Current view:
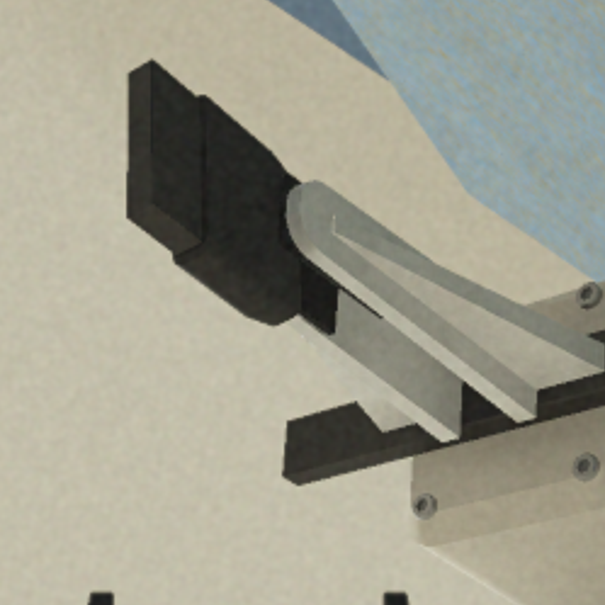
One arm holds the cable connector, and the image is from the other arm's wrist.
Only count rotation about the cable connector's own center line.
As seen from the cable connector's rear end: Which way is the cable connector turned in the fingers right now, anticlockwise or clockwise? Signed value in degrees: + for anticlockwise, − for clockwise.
-9
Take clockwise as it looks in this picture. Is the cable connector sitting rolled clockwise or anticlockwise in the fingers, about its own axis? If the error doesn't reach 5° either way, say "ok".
anticlockwise
